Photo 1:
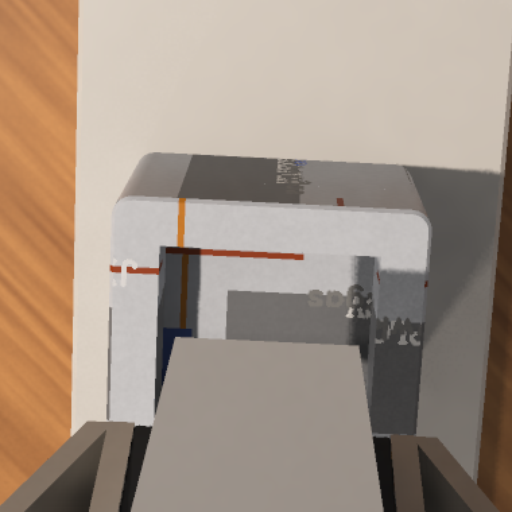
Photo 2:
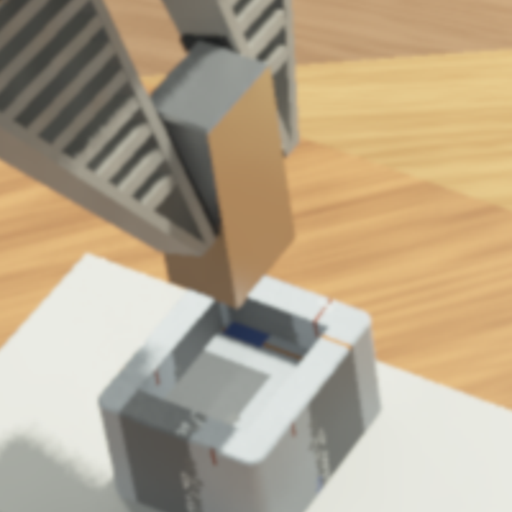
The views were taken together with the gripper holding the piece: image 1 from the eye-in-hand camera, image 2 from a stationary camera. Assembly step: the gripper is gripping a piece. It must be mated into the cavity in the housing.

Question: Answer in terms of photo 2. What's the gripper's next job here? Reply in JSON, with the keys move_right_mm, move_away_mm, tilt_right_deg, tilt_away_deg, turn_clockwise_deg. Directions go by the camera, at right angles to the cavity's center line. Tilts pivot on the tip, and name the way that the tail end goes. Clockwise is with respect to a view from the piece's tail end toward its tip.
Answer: {"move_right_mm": -2.2, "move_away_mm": 2.1, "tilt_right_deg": 0, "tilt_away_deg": 0, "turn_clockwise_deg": 0}
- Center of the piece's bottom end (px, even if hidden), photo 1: (263, 405)
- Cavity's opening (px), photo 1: (266, 340)
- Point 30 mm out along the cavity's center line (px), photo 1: (259, 467)
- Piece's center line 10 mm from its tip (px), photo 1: (261, 456)
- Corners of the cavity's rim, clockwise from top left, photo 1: (159, 245), (381, 256), (368, 431), (153, 421)
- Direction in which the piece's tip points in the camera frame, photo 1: [-0.01, -0.19, 0.98]
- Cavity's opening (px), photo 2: (235, 357)
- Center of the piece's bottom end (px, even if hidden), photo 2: (233, 262)
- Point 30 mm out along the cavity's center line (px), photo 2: (212, 229)
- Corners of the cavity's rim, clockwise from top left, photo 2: (224, 287), (329, 326), (246, 431), (138, 389)
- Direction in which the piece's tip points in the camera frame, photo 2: [-0.01, 0.80, 0.61]
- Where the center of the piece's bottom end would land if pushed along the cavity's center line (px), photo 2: (250, 364)
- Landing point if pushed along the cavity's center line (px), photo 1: (268, 314)
